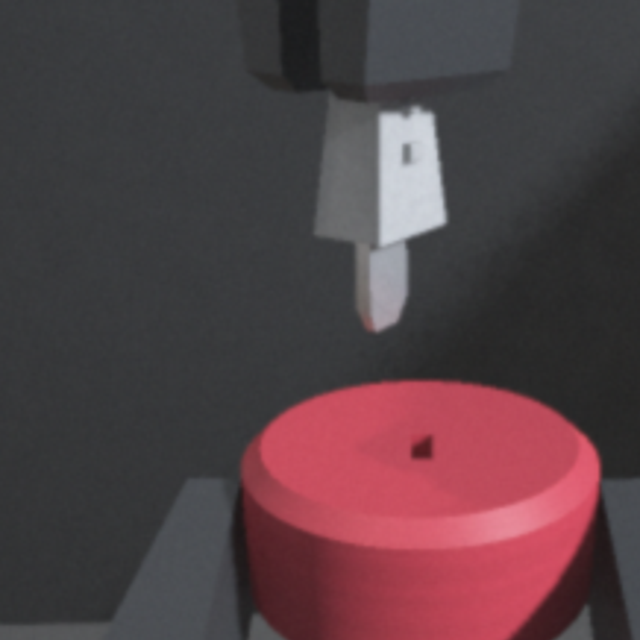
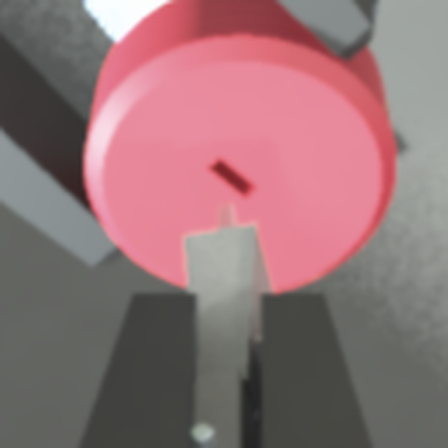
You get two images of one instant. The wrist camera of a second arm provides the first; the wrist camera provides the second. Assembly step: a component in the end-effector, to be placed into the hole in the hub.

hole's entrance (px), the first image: (421, 446)
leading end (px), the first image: (382, 325)
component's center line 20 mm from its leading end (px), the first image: (380, 111)
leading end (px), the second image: (231, 213)
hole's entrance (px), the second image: (232, 178)
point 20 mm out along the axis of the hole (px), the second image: (231, 287)
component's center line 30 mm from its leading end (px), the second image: (228, 417)
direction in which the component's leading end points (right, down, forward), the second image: [0.01, -0.42, 0.91]
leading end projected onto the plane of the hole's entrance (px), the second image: (232, 141)
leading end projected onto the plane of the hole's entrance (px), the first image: (384, 462)
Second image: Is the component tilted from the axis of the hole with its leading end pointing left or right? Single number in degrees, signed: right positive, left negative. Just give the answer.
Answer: 0
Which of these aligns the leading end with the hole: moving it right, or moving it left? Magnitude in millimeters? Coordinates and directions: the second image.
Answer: right, 0.1 mm
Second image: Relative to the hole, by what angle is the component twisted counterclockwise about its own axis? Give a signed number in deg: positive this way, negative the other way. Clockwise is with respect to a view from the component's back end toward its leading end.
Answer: -33
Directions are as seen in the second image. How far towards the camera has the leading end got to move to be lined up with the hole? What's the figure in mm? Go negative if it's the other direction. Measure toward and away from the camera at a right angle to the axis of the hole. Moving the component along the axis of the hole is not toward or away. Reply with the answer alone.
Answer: -5.1
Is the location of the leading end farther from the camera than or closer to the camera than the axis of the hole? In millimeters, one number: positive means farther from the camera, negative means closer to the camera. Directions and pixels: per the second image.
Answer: -5.1
